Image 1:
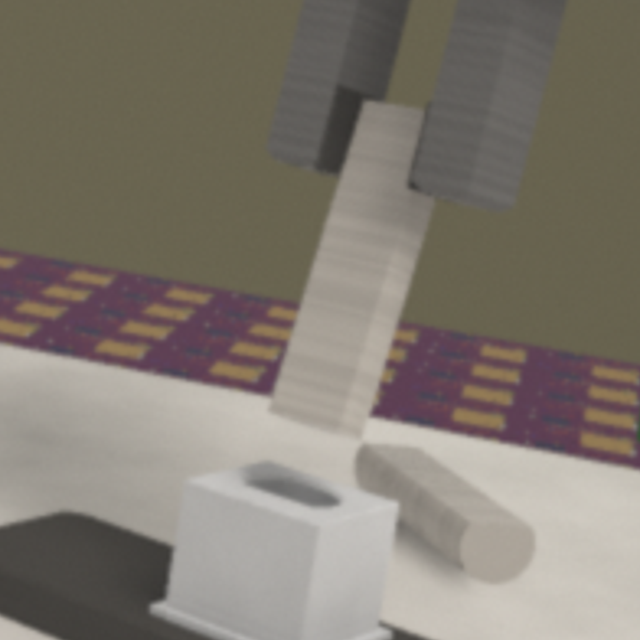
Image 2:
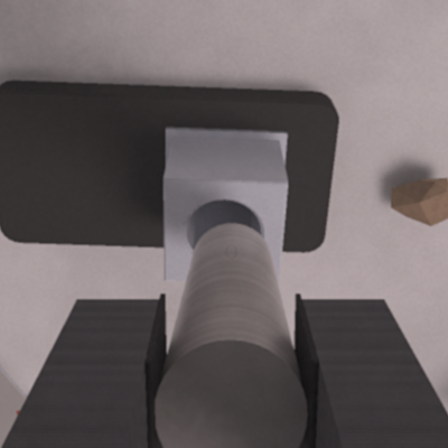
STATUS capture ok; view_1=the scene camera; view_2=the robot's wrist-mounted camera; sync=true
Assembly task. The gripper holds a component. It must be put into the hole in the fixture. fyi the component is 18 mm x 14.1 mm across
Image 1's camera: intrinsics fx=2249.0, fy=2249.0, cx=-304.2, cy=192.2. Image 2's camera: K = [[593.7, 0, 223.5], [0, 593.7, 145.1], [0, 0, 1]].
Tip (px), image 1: (314, 425)
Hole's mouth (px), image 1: (292, 490)
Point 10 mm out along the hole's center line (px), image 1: (300, 440)
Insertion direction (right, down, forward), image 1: [-0.11, 0.98, 0.17]
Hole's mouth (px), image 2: (223, 234)
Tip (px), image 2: (231, 262)
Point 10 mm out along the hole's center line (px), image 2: (223, 257)
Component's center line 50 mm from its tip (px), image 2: (231, 364)
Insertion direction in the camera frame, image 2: [0.01, -0.40, 0.92]
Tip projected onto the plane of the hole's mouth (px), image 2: (231, 231)
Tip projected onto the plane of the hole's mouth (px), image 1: (303, 492)

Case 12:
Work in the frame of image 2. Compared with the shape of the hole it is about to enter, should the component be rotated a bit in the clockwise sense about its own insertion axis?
Yes

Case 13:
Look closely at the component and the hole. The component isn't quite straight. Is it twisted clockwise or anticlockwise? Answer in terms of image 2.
anticlockwise

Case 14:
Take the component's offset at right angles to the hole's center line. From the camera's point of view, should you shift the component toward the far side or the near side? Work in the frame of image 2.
The far side

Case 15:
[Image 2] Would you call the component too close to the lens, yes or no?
Yes

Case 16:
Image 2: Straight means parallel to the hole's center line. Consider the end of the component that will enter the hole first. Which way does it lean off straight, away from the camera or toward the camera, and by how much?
Away from the camera, 19°

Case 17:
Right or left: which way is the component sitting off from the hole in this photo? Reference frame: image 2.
right
